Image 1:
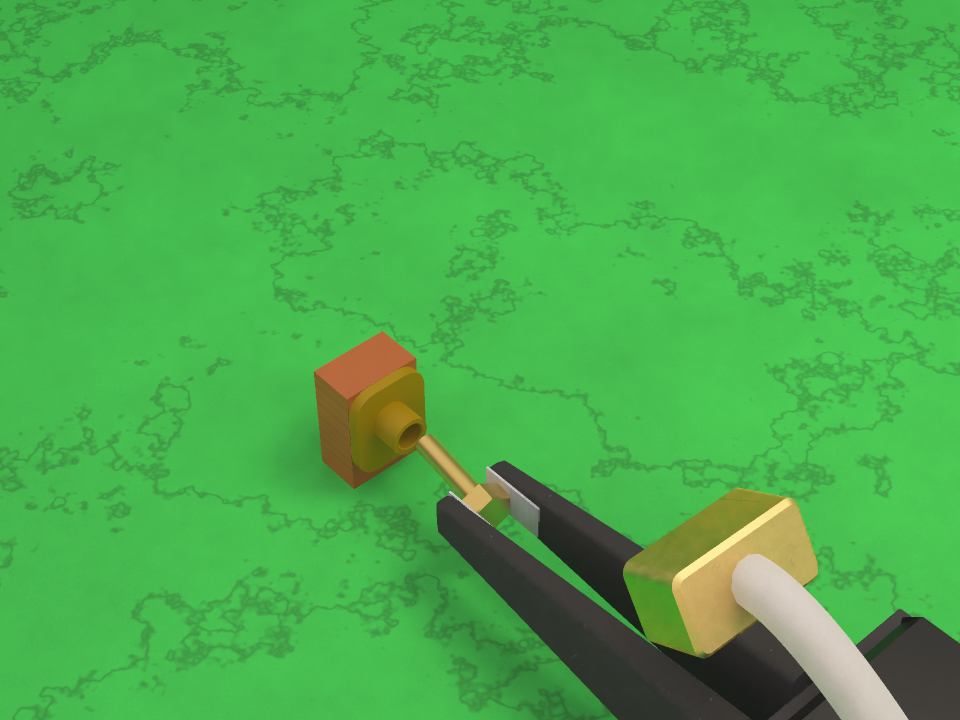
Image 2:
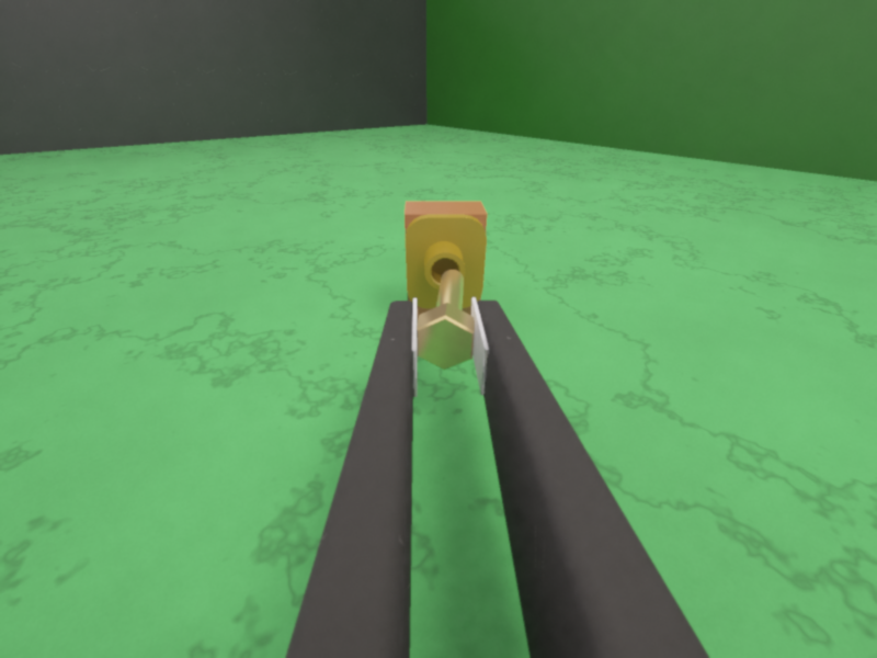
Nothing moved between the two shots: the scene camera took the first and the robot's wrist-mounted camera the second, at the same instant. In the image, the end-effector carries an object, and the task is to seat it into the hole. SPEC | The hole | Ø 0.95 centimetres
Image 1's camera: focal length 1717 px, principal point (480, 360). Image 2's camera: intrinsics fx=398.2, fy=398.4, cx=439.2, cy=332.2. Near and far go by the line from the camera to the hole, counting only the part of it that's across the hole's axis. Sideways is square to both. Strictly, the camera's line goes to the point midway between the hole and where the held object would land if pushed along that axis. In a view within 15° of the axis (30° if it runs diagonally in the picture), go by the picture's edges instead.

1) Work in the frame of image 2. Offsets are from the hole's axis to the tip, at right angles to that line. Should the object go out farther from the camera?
No

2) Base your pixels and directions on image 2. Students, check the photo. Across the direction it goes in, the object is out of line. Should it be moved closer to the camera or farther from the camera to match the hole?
Closer

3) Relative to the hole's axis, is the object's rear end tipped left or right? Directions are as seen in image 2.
Left

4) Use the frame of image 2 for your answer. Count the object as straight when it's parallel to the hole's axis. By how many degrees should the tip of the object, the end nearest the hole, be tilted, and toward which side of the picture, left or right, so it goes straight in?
7.0° to the left

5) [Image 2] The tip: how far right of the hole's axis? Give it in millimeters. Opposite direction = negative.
+2
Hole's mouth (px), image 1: (410, 436)
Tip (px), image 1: (425, 443)
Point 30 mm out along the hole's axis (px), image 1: (471, 487)
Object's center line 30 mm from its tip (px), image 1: (477, 499)
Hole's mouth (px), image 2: (445, 272)
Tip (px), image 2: (452, 280)
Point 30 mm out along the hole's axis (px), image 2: (451, 316)
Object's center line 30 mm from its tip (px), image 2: (446, 328)
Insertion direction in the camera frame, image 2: [-0.04, -0.54, 0.84]
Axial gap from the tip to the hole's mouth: 5 mm
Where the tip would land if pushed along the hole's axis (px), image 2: (451, 274)
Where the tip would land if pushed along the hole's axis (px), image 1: (415, 435)

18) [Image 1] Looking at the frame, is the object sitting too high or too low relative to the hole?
Too high

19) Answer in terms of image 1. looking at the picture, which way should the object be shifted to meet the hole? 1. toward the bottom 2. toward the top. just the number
1
